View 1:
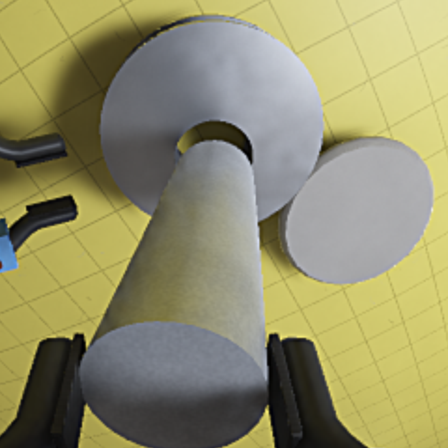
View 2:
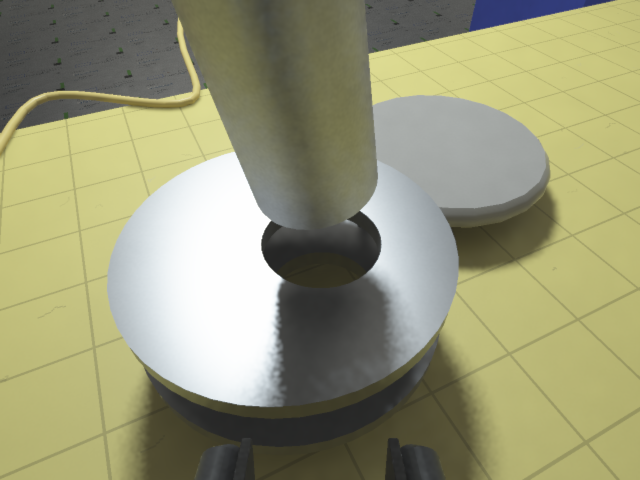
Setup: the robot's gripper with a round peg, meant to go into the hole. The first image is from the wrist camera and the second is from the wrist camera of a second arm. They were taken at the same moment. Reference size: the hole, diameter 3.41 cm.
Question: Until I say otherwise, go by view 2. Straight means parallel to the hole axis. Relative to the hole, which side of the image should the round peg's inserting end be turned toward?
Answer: Left
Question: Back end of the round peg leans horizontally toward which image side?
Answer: Left
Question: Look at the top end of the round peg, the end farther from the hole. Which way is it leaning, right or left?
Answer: Left
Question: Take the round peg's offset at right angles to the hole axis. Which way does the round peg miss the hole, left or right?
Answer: left
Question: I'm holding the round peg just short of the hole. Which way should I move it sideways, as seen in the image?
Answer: Right.
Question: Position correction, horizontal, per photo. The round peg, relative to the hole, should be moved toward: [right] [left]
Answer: Right
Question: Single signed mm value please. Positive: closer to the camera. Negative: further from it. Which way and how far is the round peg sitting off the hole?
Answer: 1.8
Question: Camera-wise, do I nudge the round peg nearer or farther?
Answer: farther
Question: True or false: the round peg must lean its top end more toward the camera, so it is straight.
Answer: False
